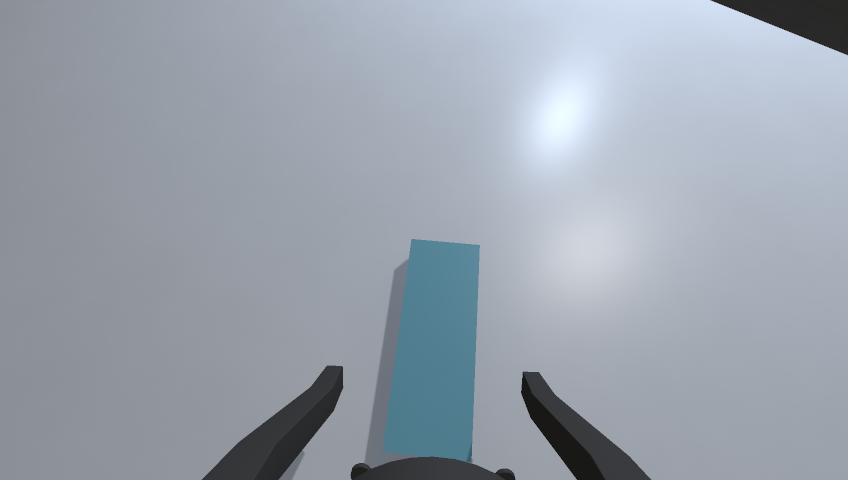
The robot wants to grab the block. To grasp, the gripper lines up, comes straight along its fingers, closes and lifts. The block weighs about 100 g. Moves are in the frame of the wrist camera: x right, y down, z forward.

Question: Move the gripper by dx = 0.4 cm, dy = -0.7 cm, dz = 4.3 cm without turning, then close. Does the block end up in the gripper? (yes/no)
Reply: yes

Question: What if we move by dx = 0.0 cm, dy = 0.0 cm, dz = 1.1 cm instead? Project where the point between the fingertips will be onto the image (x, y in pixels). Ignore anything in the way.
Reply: [431, 371]

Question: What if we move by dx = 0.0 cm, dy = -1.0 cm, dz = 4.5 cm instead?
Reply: [430, 331]

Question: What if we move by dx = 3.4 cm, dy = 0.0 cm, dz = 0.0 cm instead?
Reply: [507, 379]

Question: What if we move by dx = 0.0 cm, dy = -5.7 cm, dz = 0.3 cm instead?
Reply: [431, 252]

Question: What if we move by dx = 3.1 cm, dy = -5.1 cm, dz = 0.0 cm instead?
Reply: [501, 265]

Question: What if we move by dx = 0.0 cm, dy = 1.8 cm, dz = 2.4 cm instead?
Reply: [431, 396]
